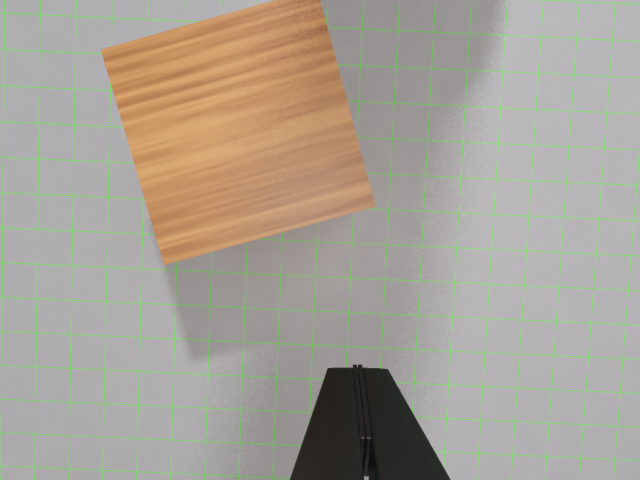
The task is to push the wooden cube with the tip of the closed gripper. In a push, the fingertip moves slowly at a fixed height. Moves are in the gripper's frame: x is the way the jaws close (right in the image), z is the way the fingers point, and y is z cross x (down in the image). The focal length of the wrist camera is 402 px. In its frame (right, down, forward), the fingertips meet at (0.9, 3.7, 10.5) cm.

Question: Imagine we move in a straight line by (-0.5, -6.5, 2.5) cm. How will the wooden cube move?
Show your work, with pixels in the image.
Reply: The push goes from (356, 381) to (342, 111).
In the image, it goes mostly up.
The center of mass is at (256, 148). Projected to the push's height, it's at (247, 138).
The push's line passes right of the center of mass.
Pushing up, right of the center of mass, turns it counterclockwise.
Answer: It slides, and turns counterclockwise by about 40° (seen from above).
